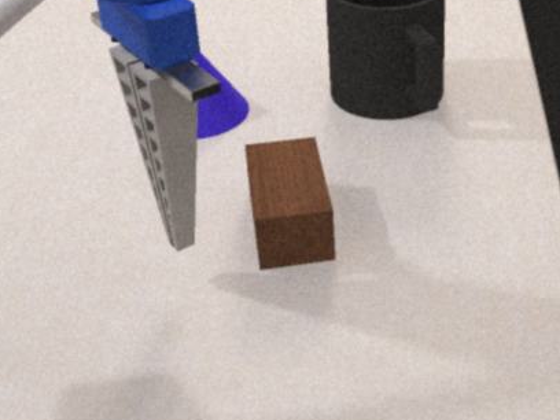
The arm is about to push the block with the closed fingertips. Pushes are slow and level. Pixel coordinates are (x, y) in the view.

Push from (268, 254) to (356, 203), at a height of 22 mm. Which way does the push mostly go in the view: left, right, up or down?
right

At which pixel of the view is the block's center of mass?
(288, 200)

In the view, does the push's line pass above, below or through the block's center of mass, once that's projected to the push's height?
Below it

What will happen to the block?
It slides, and turns counterclockwise by about 30° (seen from above).
